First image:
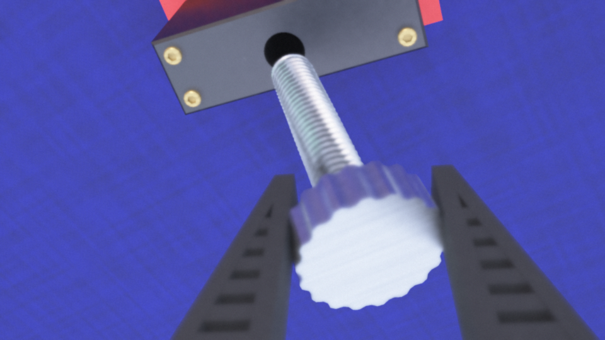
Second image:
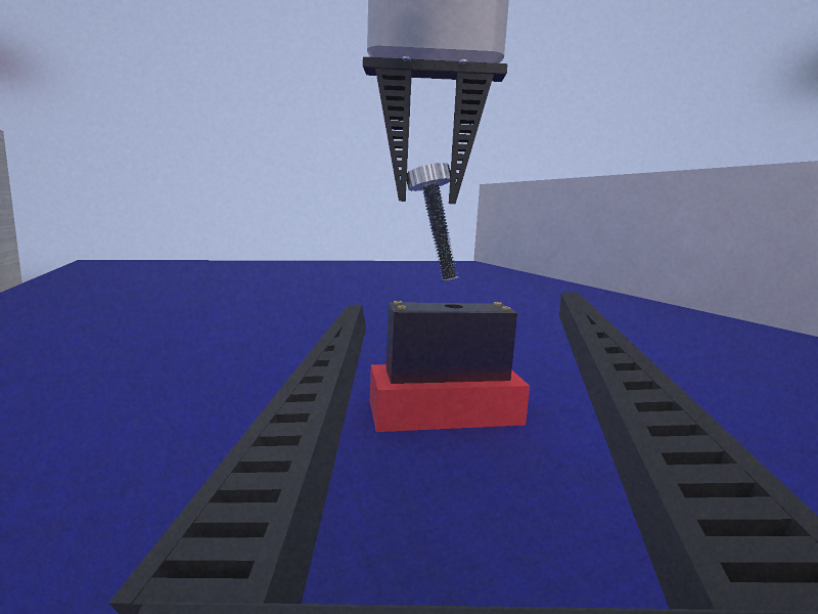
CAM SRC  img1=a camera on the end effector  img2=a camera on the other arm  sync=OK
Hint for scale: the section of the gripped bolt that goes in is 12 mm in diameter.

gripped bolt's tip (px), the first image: (291, 72)
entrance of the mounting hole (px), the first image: (284, 52)
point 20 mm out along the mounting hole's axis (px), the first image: (278, 77)
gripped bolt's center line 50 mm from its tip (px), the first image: (340, 182)
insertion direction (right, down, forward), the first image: [0.06, -0.53, 0.85]
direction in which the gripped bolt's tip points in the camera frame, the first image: [-0.22, -0.59, 0.77]
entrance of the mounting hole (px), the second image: (453, 306)
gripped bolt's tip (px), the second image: (450, 279)
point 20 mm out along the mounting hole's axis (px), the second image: (455, 276)
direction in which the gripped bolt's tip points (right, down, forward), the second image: [0.21, 0.98, 0.06]
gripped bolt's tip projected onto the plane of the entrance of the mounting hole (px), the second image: (448, 306)
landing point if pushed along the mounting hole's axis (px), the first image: (296, 50)
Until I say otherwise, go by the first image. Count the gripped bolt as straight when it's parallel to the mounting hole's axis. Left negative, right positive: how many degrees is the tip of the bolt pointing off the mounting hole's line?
-17°
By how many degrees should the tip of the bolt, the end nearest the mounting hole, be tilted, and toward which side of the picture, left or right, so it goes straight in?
17° to the right
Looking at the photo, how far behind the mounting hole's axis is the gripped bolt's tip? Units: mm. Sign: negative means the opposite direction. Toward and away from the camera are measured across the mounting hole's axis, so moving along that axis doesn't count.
-1
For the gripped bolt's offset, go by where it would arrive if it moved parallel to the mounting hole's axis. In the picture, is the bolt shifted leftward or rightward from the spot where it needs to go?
It's shifted rightward.
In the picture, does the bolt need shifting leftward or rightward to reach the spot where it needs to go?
It needs shifting leftward.
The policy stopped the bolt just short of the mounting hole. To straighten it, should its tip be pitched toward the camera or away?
Its tip should be pitched away from the camera.
